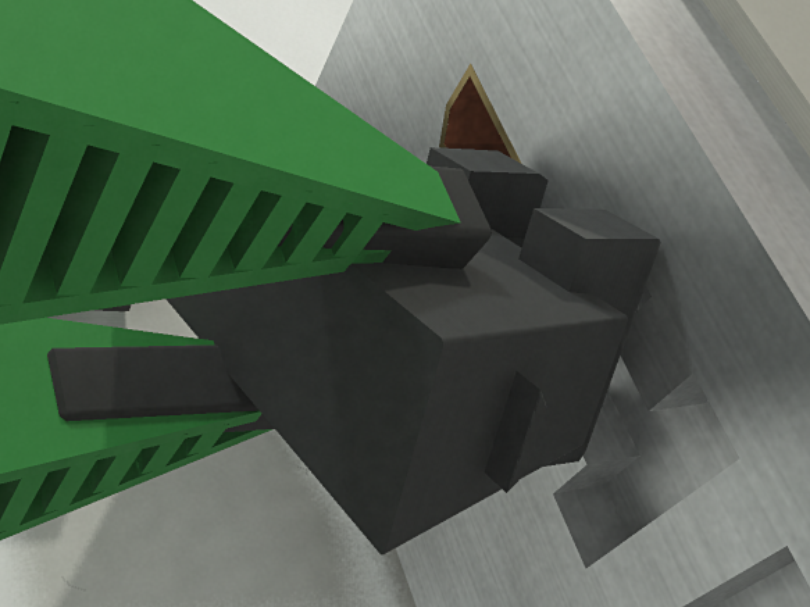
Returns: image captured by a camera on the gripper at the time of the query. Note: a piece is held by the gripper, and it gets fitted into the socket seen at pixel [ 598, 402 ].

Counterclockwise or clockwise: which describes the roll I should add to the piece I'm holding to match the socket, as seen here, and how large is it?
Clockwise, 29°.
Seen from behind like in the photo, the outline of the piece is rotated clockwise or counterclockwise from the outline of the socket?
counterclockwise
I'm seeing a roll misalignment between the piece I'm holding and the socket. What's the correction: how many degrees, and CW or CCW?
29° CW
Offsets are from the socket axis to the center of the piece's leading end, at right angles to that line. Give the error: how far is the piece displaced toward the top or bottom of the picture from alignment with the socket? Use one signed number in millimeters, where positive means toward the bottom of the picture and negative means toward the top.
-10.5 mm
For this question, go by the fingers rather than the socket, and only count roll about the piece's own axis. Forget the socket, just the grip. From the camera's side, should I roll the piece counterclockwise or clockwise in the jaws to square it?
clockwise
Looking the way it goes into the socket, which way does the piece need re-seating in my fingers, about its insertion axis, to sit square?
Clockwise
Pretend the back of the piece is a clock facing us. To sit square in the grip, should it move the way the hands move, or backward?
It should move the way the hands move, 29°.
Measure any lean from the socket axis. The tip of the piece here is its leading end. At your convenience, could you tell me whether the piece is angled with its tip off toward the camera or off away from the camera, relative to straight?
Away
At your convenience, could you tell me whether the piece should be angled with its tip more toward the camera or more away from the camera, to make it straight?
Toward
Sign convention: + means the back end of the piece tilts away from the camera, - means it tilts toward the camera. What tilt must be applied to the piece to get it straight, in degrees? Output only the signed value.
+6
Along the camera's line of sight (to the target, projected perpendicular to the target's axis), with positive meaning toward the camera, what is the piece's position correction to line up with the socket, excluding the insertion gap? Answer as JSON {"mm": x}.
{"mm": 4.0}
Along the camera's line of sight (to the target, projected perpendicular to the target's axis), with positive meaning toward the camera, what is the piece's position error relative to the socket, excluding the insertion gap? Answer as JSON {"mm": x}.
{"mm": -4.0}
